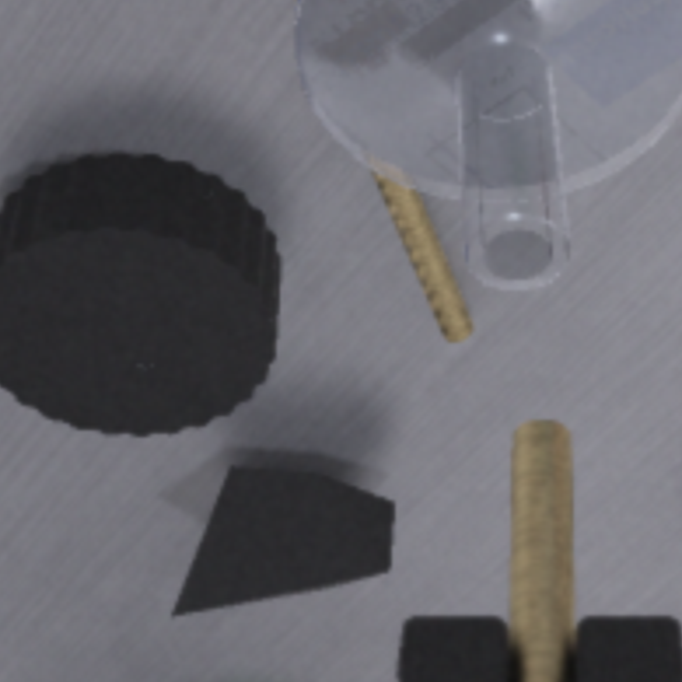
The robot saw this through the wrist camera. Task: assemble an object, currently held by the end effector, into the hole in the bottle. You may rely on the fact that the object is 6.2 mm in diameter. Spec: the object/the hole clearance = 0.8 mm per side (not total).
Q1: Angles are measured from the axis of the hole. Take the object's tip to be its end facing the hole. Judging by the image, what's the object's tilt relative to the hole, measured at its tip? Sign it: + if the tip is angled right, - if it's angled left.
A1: 4°

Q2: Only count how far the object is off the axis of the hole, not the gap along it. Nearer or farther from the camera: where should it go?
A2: nearer

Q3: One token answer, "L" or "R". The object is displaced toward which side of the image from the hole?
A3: R
